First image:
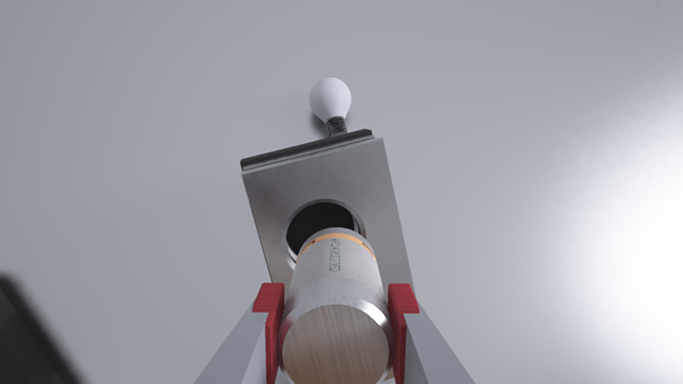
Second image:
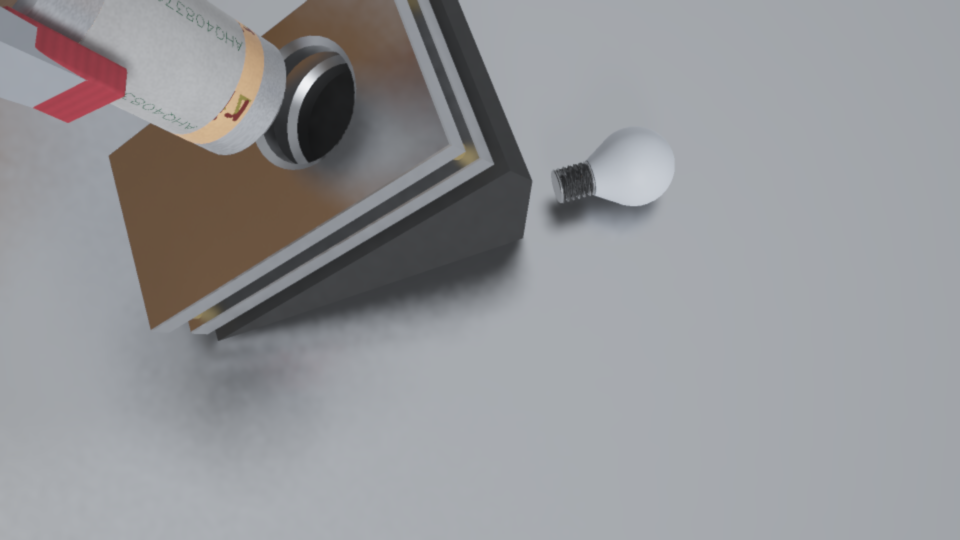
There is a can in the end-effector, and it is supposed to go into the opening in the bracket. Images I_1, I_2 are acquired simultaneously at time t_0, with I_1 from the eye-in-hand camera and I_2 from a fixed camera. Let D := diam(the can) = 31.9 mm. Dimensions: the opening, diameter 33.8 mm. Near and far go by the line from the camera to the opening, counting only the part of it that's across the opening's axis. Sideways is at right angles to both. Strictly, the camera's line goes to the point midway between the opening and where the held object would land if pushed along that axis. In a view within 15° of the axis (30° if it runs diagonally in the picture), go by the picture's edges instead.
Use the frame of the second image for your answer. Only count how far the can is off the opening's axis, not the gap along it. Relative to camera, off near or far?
Far

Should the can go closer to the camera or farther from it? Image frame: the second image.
Closer

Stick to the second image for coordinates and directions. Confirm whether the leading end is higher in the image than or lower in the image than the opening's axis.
lower

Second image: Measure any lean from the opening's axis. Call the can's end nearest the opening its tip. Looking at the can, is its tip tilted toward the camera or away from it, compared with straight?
toward
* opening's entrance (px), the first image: (324, 240)
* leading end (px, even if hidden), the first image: (336, 263)
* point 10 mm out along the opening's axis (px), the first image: (327, 247)
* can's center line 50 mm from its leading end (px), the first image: (335, 325)
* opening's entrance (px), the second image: (301, 102)
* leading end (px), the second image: (245, 100)
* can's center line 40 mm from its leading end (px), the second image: (112, 24)
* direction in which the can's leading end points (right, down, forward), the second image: [0.52, 0.25, 0.82]
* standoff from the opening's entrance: 16.7 mm
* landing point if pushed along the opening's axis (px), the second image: (289, 116)
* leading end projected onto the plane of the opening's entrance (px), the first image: (330, 250)

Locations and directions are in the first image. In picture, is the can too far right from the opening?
Yes

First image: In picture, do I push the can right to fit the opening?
No
